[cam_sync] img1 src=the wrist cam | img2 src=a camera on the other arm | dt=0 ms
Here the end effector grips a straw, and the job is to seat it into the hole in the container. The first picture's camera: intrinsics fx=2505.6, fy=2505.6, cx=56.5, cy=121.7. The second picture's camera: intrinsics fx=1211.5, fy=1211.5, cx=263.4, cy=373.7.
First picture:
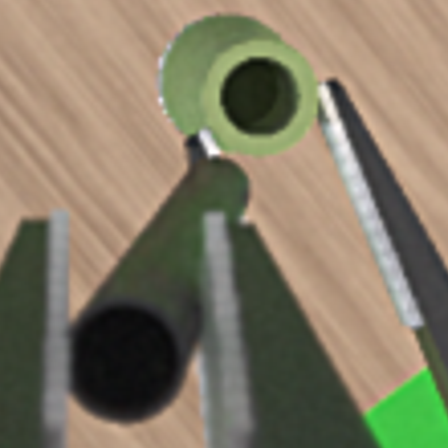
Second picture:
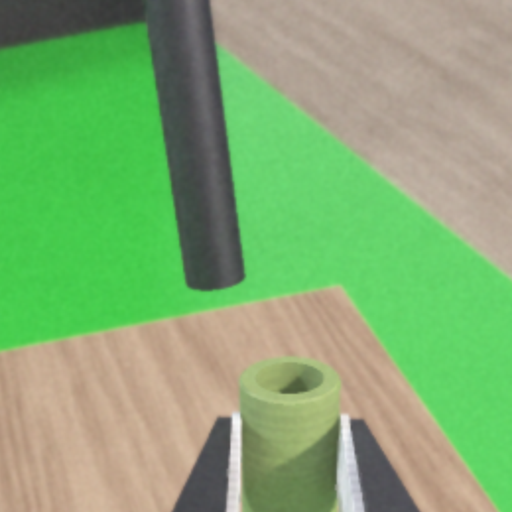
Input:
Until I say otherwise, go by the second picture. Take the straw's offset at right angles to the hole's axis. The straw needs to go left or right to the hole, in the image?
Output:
Right

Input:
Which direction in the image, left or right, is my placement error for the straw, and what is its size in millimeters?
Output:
Left, 10 mm

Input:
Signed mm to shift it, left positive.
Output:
-10 mm

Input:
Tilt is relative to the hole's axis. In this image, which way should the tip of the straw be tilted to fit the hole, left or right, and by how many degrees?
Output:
Left, 5.9 degrees

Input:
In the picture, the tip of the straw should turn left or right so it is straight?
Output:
left

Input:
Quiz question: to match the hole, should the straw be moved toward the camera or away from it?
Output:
Away from it

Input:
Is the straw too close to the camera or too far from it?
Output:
Too close

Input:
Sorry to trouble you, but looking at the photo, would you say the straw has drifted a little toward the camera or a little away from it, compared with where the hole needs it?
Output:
toward

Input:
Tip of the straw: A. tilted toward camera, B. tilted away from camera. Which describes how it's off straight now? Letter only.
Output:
A
